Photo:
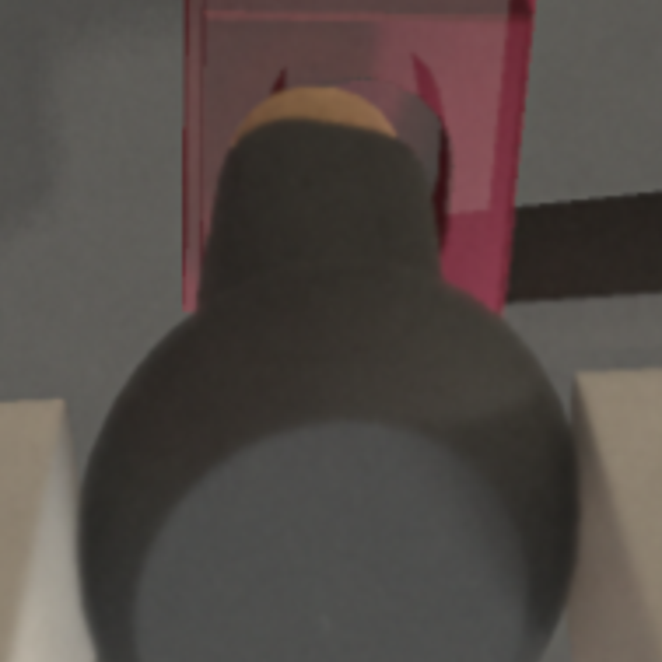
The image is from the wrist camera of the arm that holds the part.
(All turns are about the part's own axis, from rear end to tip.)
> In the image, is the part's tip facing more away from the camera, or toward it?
Away
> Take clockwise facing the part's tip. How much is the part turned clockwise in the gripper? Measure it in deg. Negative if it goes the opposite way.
-14
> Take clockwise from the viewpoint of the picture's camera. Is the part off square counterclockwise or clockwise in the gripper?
Clockwise
